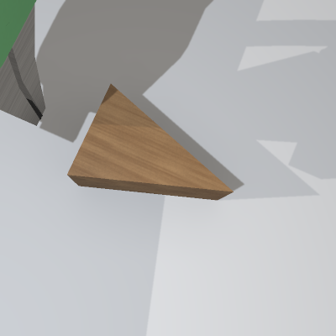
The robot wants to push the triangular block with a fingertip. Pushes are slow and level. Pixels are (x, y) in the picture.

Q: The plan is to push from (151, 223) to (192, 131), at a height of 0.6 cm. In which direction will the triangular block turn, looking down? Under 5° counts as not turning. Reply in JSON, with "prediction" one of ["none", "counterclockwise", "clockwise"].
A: {"prediction": "counterclockwise"}
